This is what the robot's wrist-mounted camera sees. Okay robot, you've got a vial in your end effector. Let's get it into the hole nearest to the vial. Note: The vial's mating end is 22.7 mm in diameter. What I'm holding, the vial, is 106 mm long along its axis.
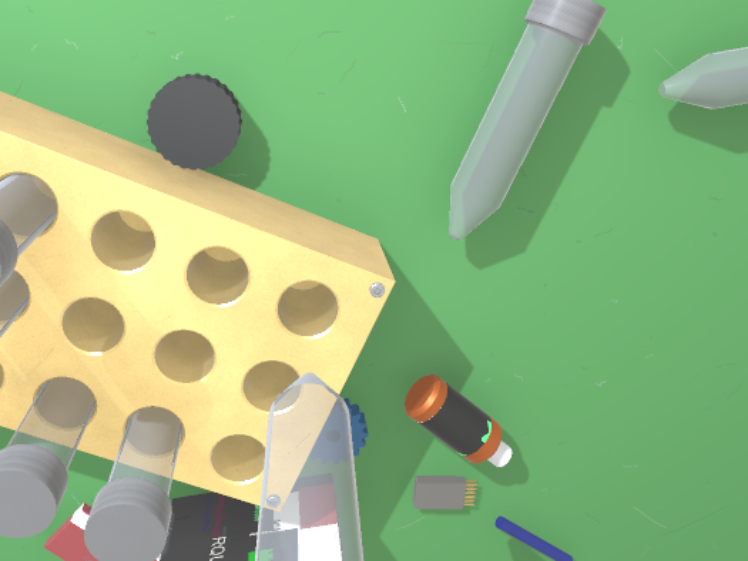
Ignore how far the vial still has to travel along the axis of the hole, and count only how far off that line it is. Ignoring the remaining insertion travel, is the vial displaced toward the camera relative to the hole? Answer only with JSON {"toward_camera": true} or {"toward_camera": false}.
{"toward_camera": true}
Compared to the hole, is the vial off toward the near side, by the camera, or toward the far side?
Toward the near side, 5.5 mm.
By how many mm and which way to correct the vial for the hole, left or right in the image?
1.9 mm right
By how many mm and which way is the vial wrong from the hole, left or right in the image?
1.9 mm left
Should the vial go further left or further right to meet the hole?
right
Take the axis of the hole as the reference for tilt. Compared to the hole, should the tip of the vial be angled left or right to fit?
Left.
